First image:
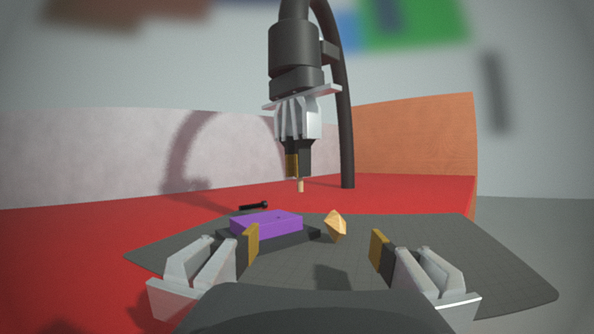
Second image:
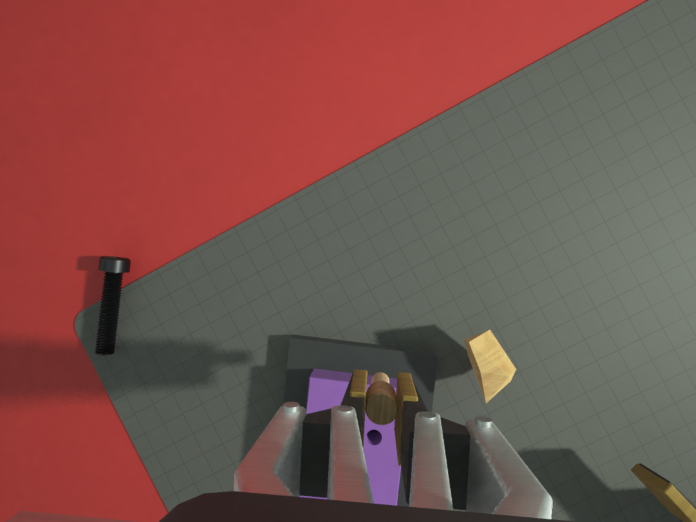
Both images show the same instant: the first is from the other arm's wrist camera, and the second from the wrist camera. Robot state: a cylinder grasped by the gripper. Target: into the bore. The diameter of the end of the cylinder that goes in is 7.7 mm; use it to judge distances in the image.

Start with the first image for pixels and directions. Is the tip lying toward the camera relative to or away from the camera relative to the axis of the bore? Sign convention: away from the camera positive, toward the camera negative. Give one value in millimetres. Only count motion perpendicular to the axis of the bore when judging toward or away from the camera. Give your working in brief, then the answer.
The first image: tip at [300, 191], bore at [276, 217]
The second image: tip at [380, 381], bore at [374, 437]
Let g be the gap along the axis, d the offset away from the first image's camera, and s the offset to the right in the first image
s ≈ 29.0 mm
In the first image it looks 30.3 mm out along the axis: 0.97 g + 0.26 d - 0.01 s = 30.3
In the second image it looks 2.7 mm across the axis (right is positive): -0.75 d + 0.66 s = 2.7
Solving: g = 25.7 mm, d = 21.9 mm
Answer: 21.9

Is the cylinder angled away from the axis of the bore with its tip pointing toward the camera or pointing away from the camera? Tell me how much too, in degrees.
0°
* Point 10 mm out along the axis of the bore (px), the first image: [276, 209]
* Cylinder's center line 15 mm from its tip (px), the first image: [299, 179]
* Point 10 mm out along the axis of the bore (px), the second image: [374, 446]
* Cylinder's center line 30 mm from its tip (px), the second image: [381, 406]
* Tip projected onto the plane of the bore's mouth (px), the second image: [379, 365]
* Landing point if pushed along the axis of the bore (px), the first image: [300, 212]
